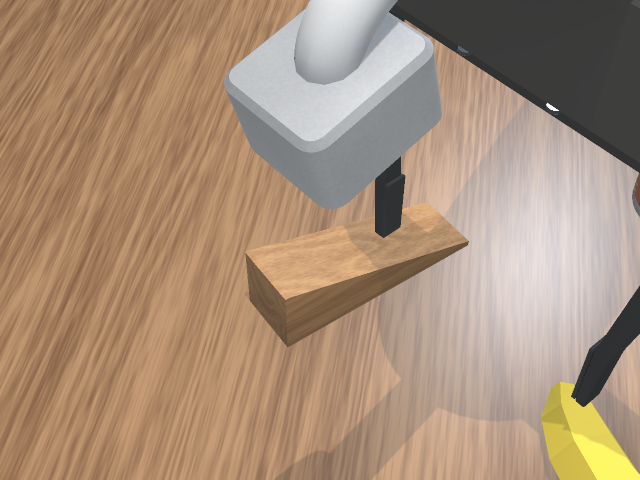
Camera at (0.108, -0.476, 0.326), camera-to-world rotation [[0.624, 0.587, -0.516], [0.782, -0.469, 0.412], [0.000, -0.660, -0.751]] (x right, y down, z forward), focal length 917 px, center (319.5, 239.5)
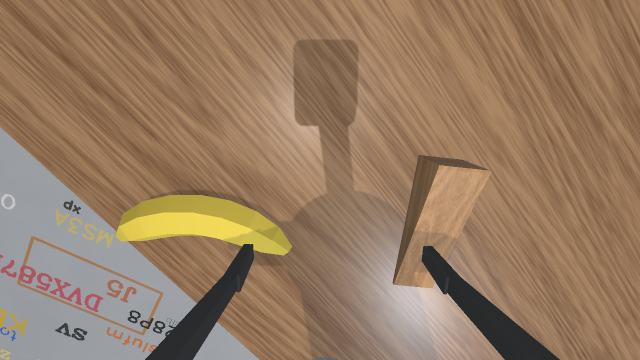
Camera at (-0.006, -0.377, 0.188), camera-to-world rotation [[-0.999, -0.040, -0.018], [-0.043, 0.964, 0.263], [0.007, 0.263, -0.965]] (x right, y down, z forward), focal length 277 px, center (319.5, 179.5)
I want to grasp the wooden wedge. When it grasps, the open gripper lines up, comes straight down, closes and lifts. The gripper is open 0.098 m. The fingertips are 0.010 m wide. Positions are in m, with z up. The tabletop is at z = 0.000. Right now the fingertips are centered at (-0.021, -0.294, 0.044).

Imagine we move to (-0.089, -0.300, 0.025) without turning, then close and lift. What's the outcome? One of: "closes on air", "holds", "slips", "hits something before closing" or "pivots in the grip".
closes on air
